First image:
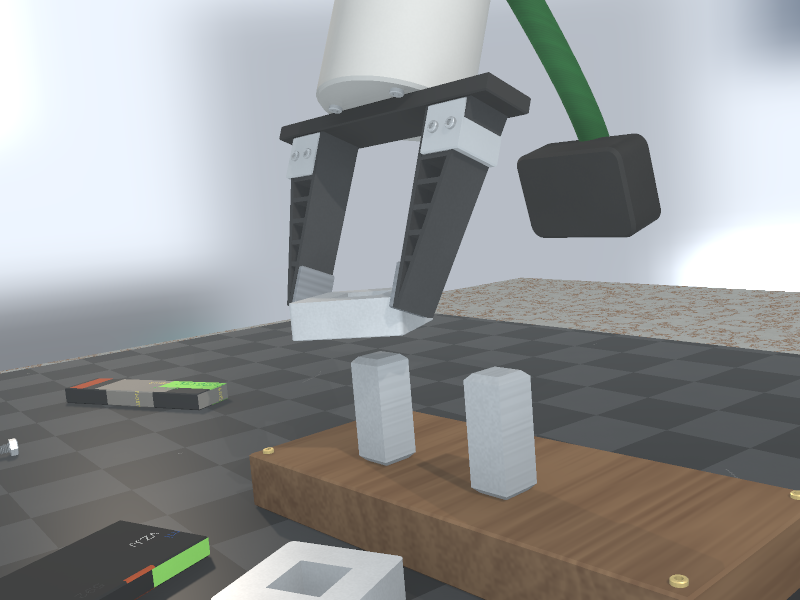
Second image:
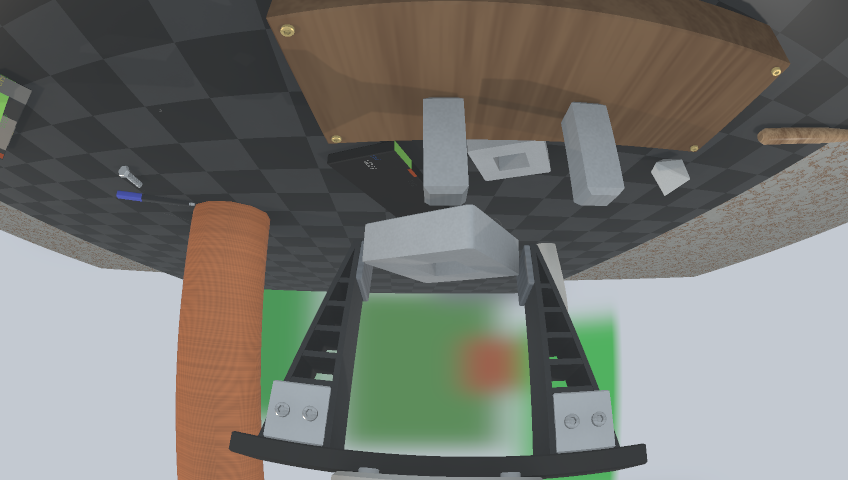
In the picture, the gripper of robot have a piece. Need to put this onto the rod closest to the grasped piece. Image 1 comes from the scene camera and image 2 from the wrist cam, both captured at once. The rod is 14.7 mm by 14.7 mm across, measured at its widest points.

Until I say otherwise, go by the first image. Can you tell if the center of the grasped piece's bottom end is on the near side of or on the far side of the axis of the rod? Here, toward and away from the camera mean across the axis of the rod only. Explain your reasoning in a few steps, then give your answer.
The first image: leading end at [365, 329], rod at [378, 355]
The second image: leading end at [445, 232], rod at [445, 199]
Let g be the gap along the axis, d the offset away from the first image's camera, and s the offset to the right in the first image
s ≈ -3.9 mm
In the first image it looks 9.4 mm out along the axis: 0.98 g + 0.19 d = 9.4
In the second image it looks -0.3 mm across the axis (right is positive): -0.75 d + 0.66 s = -0.3
Solving: g = 10.2 mm, d = -3.0 mm
Answer: near side
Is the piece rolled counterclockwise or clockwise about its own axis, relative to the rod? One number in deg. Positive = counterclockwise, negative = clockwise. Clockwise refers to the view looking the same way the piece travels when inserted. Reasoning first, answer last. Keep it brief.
Across its leading end, its midline runs from [313, 332] to [419, 326]
Matched to the rod, that would run from [331, 328] to [403, 331]
So it's rolled about 31° counterclockwise
Answer: 31
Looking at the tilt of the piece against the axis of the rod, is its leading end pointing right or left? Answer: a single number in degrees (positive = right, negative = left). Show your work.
Leading end at [365, 329]
10 mm back along its center line: [363, 301]
If it were straight, that would be at [363, 302]
The difference has a component of 0.2 px left
At about 2.83 px/mm, that's 0.2 / 2.83 = 0.1 mm
Its back end leans asin(0.1 / 10) = 1° that way, so its leading end points right
Answer: 1
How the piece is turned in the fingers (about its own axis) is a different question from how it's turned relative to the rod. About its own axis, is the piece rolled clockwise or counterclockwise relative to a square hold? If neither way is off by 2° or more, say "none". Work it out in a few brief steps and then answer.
Across its leading end, its midline runs from [313, 332] to [419, 326]
Square in the fingers, that would run from [331, 328] to [403, 331]
So it's rolled about 31° counterclockwise
Answer: counterclockwise
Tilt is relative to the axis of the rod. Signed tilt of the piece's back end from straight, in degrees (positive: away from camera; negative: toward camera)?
+3°
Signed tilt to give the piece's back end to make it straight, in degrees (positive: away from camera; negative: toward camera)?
-3°
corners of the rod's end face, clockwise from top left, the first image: [358, 356], [380, 351], [399, 353], [377, 359]
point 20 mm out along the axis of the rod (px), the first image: [374, 300]
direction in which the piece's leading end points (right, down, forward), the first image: [0.09, 0.99, 0.09]
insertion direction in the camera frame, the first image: [0.08, 0.99, 0.13]
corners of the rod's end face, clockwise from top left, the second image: [429, 194], [462, 193], [460, 205], [430, 205]
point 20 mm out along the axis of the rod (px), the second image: [446, 257]
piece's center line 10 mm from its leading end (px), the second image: [444, 260]
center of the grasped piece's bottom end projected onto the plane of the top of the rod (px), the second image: [444, 204]
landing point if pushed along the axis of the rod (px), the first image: [368, 357]
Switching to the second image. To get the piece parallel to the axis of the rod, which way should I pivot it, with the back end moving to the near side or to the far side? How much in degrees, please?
1° to the far side
